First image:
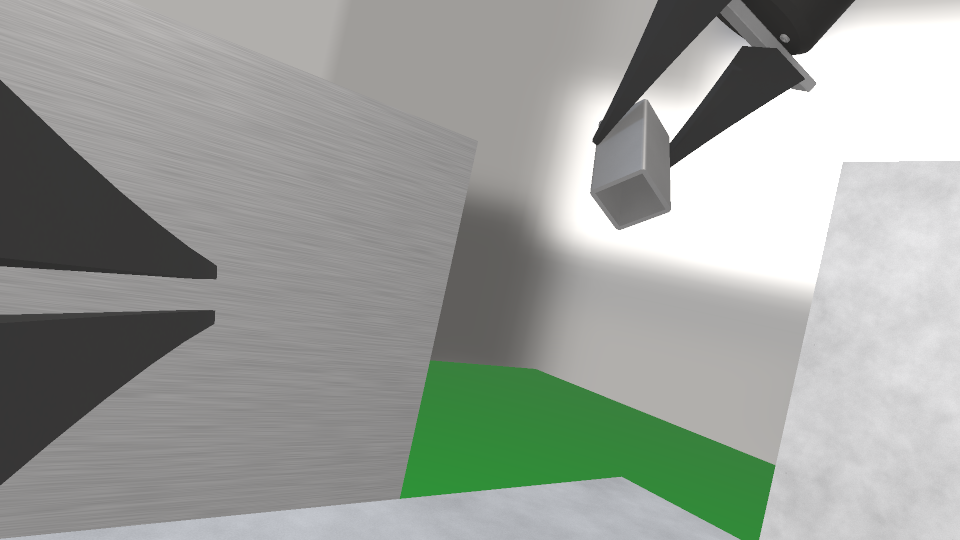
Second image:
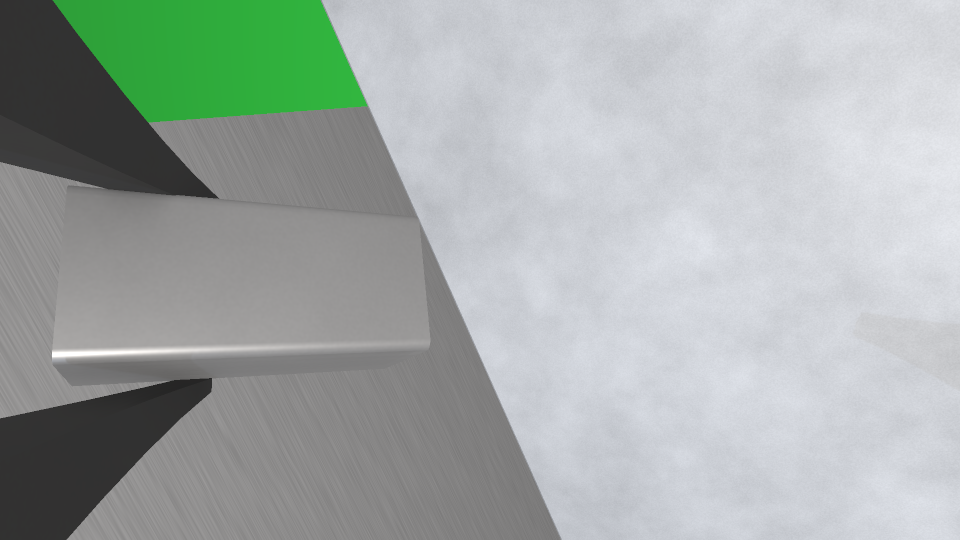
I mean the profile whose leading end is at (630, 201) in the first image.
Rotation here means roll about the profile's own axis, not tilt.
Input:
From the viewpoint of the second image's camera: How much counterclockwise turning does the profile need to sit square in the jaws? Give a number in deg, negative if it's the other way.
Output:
-15.0
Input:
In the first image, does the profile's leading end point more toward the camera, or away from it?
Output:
toward
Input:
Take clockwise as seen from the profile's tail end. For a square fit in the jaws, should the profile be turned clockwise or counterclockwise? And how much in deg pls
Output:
clockwise, 15.0 degrees
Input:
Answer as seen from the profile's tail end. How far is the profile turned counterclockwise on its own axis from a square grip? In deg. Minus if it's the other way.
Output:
+15.0
